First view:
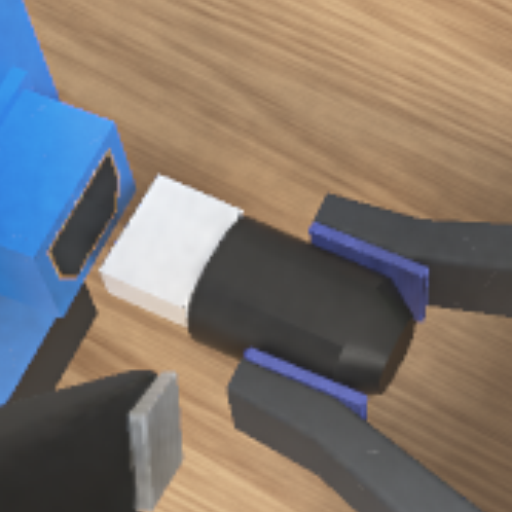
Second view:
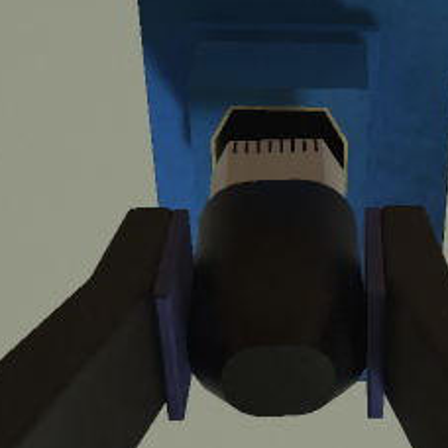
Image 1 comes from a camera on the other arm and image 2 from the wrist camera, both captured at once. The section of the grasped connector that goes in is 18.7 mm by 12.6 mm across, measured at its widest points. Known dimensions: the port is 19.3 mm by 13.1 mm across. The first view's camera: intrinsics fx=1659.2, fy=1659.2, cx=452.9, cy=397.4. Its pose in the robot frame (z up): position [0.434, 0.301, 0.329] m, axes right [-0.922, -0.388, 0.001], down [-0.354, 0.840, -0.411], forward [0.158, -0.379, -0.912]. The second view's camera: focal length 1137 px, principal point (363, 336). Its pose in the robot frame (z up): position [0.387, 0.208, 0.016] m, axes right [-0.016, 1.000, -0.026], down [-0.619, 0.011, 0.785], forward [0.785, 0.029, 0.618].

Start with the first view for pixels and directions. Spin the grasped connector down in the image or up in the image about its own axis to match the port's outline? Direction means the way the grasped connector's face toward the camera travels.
Up

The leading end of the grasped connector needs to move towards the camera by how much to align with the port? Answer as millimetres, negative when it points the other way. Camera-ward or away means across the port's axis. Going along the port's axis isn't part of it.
0.0

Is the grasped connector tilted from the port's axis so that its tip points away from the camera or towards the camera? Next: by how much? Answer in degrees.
0 deg
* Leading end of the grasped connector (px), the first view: (135, 240)
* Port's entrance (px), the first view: (87, 221)
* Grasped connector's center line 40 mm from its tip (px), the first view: (361, 339)
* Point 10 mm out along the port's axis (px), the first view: (143, 243)
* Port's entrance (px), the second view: (279, 149)
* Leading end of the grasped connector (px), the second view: (277, 178)
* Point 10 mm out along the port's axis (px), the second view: (276, 183)
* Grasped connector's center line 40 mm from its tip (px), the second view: (278, 347)
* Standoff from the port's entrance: 8.5 mm
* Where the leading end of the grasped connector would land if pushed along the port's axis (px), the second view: (280, 149)
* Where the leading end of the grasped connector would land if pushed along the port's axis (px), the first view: (87, 222)
